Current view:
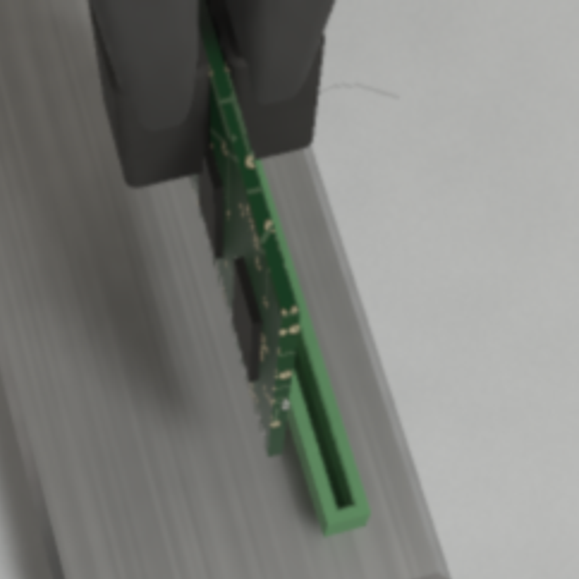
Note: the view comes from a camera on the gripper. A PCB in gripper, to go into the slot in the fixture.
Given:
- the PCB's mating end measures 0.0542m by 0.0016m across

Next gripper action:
Tilt the PCB's top 3° closer to the camera, pivoting on its bottom. Shift the PCB 8 mm right and 2 mm closer to the camera. Then push it straight in.
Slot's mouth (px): [279, 292]
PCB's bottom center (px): [212, 236]
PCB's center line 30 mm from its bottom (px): [208, 56]
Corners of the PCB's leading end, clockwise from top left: [151, 43], [164, 40], [280, 448], [265, 452]
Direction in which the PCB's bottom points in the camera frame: [0.04, 0.25, 0.97]
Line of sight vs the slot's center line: 25°
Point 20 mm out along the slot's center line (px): [288, 209]
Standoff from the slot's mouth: 9 mm
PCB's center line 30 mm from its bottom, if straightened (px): [208, 72]
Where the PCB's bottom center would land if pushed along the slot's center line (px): [213, 273]
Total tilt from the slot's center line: 3°
